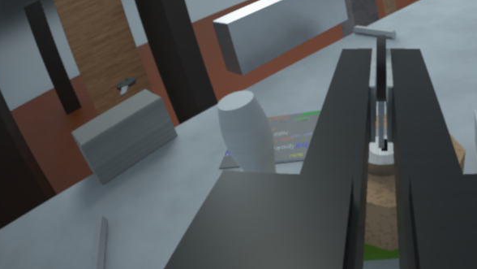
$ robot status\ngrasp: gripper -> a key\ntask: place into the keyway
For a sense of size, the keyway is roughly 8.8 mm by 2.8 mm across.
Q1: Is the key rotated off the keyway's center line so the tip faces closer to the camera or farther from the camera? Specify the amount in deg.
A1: 8° closer

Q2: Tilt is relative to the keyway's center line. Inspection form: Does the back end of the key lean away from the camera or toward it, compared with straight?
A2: The back end leans 8° away from the camera.

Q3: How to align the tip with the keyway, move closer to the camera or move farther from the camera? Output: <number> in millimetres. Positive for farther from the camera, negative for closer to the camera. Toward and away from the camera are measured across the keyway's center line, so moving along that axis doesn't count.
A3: 8.6

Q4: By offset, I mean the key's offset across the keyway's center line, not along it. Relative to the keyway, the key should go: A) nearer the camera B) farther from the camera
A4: B
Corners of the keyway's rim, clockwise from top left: (381, 139), (387, 138), (387, 151), (381, 151)
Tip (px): (381, 146)
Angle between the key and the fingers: 90°
